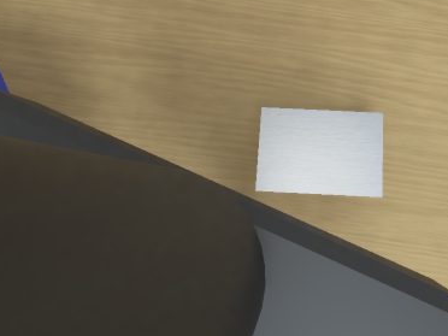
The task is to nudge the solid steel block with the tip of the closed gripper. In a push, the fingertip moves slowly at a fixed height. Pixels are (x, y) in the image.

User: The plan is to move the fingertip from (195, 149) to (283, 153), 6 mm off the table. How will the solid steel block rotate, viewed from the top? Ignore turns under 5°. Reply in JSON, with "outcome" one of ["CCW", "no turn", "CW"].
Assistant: {"outcome": "no turn"}
